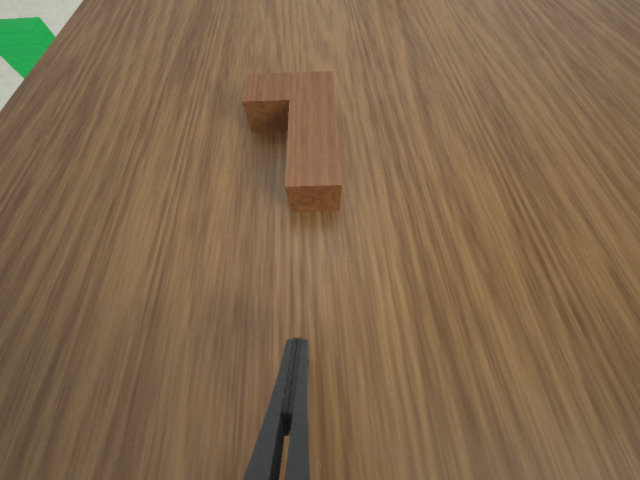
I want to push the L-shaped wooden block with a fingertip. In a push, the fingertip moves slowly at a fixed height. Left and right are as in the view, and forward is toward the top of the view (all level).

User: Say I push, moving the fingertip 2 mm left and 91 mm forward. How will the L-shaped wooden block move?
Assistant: It slides along with almost no turn.

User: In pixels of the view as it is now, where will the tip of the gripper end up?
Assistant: (300, 157)

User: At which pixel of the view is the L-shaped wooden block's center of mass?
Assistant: (302, 128)

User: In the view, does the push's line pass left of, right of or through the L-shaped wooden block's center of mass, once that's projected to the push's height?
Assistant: Through it

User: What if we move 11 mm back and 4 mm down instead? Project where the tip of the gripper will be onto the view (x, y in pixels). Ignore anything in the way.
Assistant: (298, 384)

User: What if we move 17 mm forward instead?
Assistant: (299, 298)

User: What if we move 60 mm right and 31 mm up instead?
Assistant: (532, 336)

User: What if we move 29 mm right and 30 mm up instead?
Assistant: (400, 337)

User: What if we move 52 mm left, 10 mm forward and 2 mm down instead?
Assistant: (163, 320)
